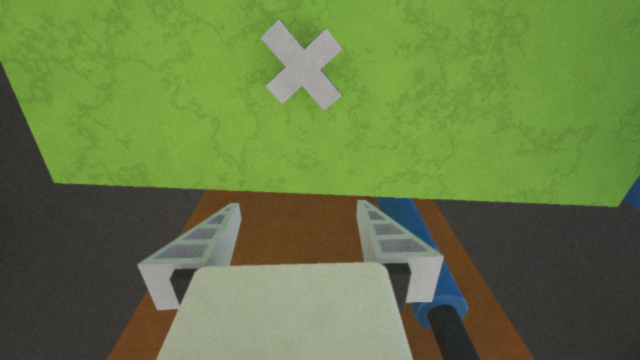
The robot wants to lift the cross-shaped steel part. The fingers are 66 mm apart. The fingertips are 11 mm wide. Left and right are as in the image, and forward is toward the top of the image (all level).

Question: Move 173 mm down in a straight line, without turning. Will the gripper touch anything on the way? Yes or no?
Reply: No
